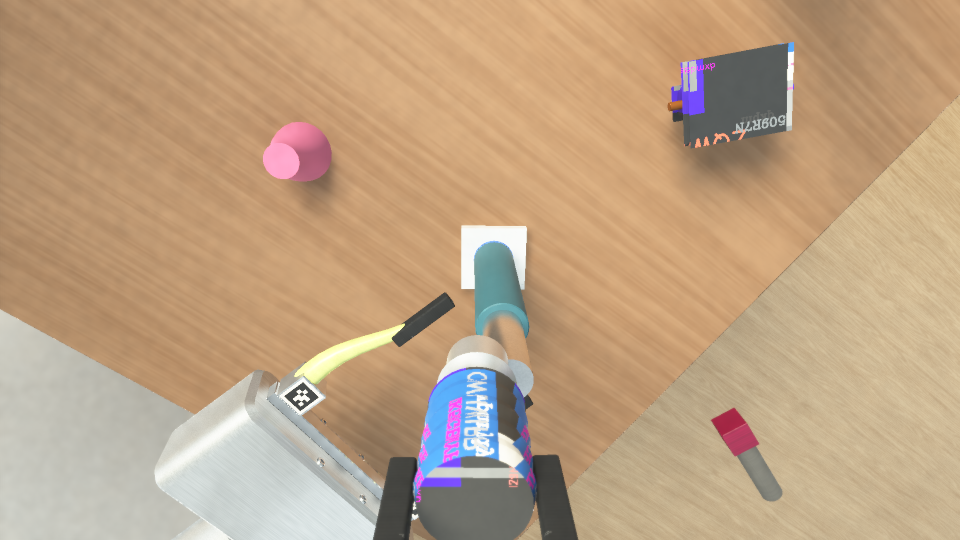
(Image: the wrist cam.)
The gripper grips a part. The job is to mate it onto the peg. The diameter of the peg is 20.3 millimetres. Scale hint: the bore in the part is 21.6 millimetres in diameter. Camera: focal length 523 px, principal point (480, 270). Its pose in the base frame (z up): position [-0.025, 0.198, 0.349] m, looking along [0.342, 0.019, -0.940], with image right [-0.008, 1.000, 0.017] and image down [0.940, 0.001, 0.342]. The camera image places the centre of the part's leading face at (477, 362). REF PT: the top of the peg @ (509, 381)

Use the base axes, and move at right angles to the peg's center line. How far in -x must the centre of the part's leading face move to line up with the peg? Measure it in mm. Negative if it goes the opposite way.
-11.2

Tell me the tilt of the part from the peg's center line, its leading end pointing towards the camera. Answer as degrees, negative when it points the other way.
-2

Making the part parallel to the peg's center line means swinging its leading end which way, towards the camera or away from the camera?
towards

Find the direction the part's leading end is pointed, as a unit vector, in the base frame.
[0.03, 0.02, -1.00]

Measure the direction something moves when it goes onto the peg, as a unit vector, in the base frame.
[0.00, 0.00, -1.00]

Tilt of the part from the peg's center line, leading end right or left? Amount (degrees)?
1 deg right

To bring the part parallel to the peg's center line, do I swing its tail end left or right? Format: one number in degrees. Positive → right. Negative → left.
1

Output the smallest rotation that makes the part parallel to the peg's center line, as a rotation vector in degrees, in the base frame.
[-1, 2, 0]

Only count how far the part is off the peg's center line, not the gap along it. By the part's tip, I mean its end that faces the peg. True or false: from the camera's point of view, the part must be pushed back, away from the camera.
True

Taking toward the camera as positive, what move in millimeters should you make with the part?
-12.3 mm
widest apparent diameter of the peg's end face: 49 px
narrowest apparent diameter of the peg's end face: 42 px
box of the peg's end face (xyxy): [484, 359, 533, 401]
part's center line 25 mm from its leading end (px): (476, 396)
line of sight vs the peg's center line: 32 deg
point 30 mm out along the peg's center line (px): (514, 426)
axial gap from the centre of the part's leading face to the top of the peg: 4.4 mm
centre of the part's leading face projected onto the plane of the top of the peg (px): (477, 357)
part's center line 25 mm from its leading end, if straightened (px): (478, 398)
